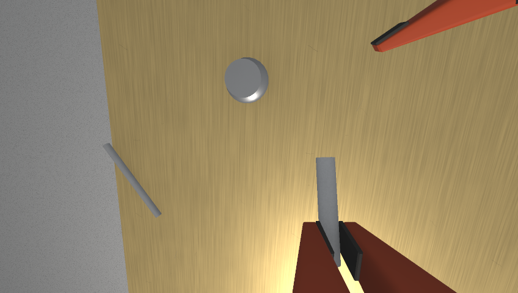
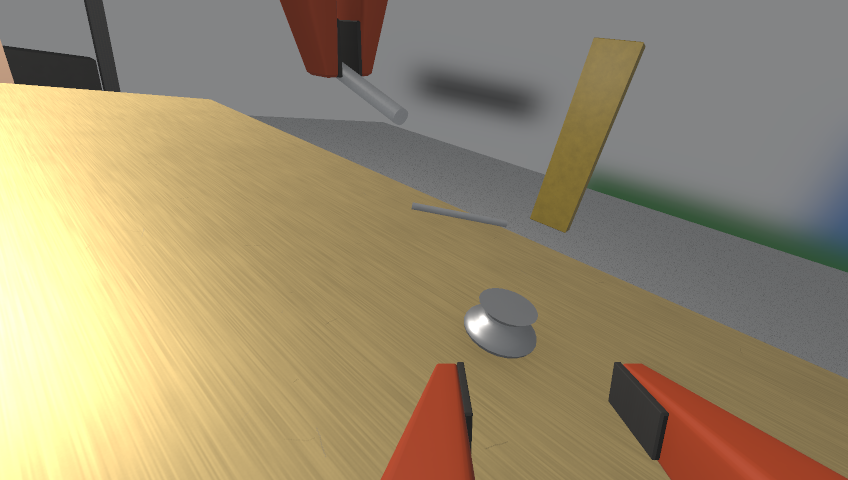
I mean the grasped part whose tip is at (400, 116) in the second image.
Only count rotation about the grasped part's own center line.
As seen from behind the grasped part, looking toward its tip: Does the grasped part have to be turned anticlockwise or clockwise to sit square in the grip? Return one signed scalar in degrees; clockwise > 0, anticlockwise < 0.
23.9

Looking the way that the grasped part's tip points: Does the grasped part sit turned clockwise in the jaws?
No
